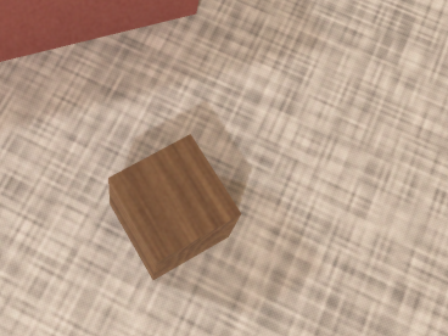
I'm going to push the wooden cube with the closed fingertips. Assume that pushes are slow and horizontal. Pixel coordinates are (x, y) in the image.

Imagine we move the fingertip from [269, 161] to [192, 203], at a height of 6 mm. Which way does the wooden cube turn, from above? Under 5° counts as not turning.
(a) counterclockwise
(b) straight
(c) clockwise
b
